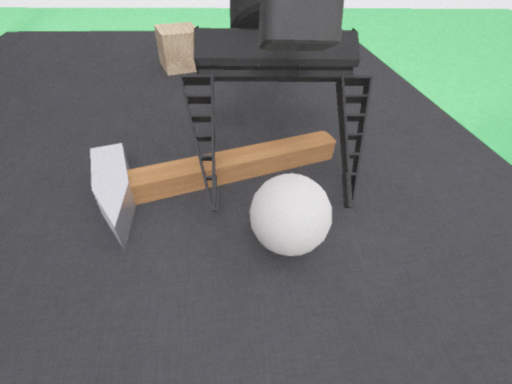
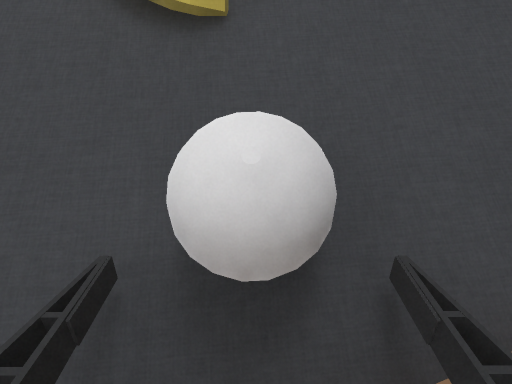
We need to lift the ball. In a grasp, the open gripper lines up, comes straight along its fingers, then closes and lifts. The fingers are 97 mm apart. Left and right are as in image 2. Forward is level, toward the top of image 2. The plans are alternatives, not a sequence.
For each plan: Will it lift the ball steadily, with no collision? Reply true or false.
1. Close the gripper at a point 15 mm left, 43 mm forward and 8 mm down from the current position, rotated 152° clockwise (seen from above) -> false
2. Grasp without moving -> false
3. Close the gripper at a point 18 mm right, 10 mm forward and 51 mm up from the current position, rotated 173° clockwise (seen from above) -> false
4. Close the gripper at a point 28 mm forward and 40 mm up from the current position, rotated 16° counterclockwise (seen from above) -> false
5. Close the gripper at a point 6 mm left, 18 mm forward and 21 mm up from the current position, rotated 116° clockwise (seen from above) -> true
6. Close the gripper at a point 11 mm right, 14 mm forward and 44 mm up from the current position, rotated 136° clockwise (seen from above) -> false
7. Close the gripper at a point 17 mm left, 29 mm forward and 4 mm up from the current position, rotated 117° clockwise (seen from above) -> false
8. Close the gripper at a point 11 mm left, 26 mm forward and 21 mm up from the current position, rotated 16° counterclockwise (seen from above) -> true
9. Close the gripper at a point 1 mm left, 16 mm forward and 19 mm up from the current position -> true
